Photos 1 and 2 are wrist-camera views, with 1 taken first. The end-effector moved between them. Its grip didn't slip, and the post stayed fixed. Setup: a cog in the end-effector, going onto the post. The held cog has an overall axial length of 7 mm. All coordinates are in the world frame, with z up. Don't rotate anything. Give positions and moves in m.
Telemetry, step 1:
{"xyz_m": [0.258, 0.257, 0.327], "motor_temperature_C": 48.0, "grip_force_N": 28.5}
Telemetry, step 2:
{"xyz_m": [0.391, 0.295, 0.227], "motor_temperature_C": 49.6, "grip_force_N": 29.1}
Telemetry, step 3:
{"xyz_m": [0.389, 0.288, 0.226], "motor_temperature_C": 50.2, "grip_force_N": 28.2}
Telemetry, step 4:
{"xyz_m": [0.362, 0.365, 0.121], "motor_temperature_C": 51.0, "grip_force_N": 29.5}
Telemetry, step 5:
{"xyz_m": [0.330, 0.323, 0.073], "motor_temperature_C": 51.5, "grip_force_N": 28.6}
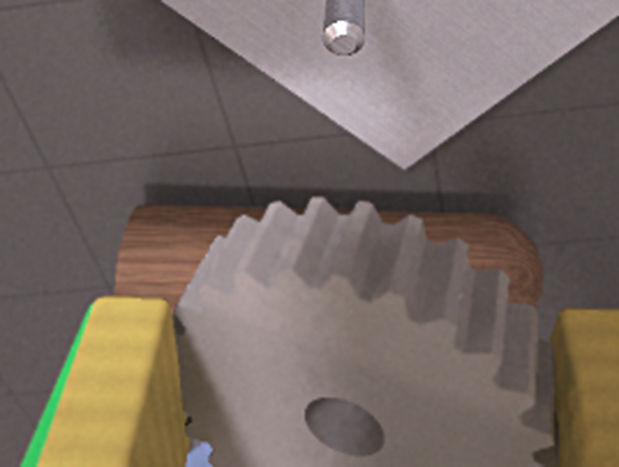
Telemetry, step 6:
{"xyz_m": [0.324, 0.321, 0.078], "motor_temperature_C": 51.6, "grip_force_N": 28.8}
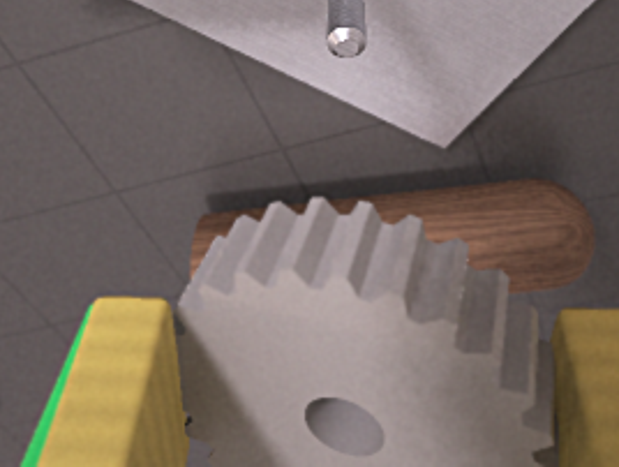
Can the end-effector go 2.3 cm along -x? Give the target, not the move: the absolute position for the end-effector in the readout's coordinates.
[0.301, 0.321, 0.078]
